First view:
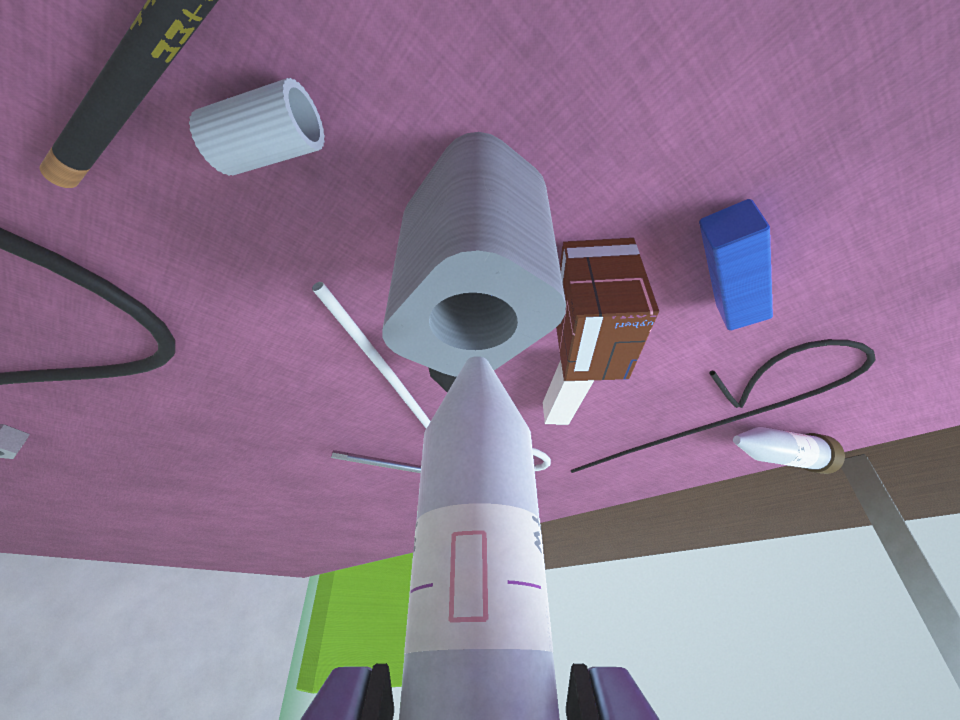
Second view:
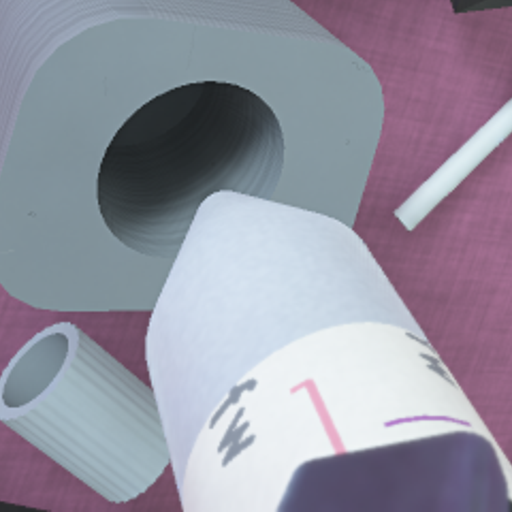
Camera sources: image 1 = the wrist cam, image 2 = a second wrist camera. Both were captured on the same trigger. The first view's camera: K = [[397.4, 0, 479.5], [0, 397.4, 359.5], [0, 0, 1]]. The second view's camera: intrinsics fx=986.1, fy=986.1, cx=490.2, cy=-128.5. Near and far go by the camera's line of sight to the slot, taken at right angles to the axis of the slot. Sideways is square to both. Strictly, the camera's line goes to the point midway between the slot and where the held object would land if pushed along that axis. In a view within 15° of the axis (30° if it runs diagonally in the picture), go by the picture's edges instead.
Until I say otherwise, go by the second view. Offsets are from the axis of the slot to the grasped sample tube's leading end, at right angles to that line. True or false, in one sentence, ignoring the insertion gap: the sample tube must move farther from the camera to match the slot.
True, it must move farther from the camera.

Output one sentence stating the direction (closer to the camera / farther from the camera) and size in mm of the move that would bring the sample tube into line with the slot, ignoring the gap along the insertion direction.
Move it 0.9 mm farther from the camera.

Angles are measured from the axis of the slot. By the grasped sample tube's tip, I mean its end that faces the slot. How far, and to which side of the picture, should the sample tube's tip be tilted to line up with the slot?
4° to the left

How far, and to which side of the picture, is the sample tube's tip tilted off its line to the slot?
4° to the right

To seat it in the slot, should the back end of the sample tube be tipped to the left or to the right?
right
